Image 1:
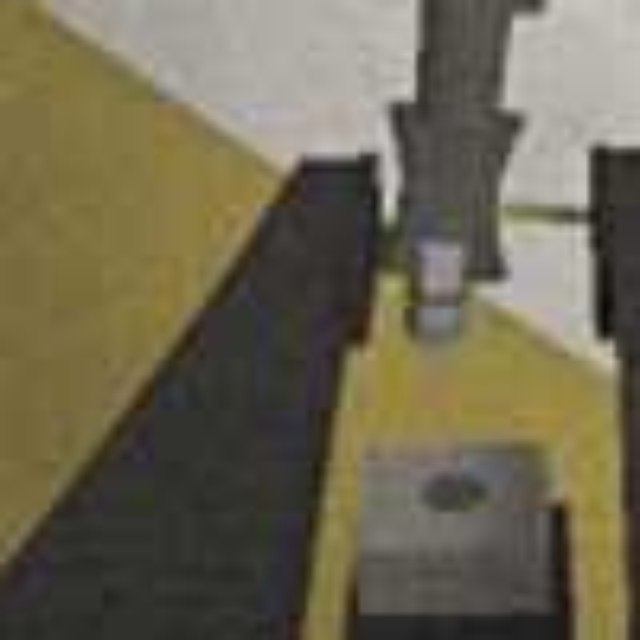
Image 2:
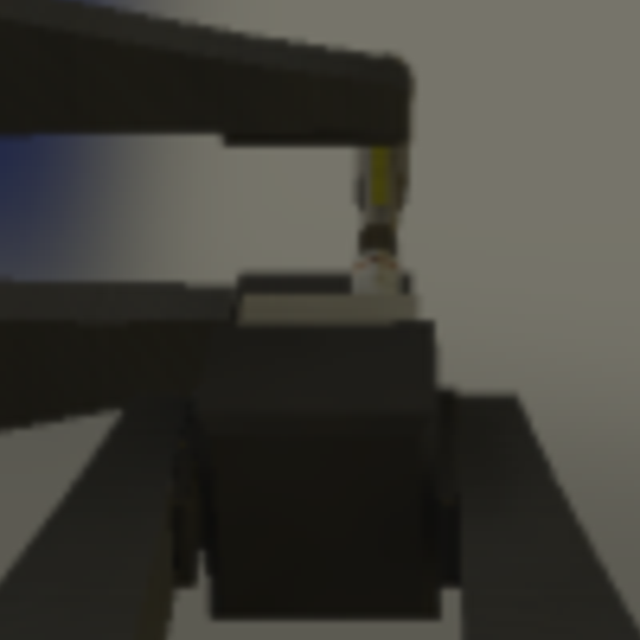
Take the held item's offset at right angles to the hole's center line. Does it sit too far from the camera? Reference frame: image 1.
Yes.
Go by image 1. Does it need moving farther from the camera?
No.
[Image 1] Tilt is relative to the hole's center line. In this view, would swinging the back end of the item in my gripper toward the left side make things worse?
No
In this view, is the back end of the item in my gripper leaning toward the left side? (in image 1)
No
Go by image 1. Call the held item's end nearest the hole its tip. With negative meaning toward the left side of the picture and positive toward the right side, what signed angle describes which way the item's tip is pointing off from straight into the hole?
-9°
